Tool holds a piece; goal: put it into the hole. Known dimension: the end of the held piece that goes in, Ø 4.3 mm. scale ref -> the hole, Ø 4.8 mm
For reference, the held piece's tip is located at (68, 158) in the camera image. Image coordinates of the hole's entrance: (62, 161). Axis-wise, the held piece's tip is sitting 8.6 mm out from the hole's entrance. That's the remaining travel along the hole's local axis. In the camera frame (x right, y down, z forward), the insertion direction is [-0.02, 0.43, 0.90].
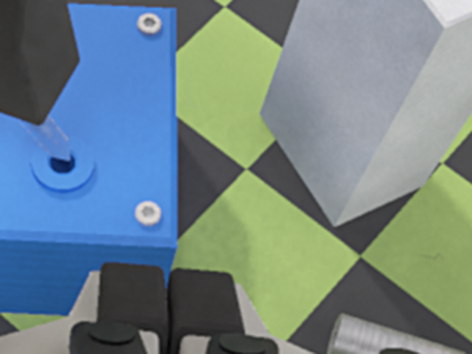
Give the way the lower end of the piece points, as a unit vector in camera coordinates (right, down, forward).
[0.33, 0.29, 0.90]
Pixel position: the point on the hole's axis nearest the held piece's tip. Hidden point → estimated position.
(64, 137)
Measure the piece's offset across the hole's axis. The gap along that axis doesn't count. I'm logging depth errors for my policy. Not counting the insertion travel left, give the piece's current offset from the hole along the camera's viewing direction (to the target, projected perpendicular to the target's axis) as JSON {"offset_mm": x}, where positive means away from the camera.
{"offset_mm": -4}
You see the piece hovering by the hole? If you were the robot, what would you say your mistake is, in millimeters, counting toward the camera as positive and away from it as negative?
+4 mm
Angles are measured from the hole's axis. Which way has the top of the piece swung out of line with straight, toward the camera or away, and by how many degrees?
Toward the camera, 9°
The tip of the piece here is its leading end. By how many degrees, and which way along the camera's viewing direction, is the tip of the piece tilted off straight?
9° away from the camera
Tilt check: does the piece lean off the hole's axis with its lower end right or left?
Right
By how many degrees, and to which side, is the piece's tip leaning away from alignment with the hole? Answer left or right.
19 degrees, right
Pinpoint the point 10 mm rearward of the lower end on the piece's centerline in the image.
(50, 137)
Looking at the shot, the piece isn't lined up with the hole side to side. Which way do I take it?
Left
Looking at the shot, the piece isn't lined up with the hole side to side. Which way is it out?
Right
